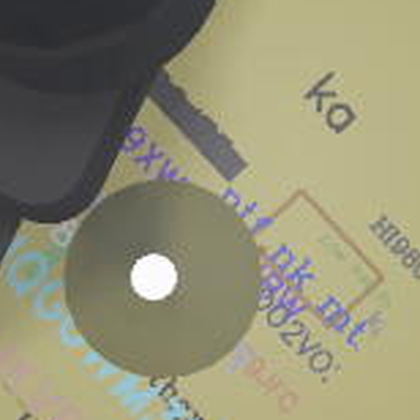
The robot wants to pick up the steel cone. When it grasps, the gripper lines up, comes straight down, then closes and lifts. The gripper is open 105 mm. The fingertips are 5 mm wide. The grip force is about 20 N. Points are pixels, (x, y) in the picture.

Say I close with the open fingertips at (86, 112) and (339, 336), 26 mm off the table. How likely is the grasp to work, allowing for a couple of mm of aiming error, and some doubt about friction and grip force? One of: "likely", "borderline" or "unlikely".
unlikely
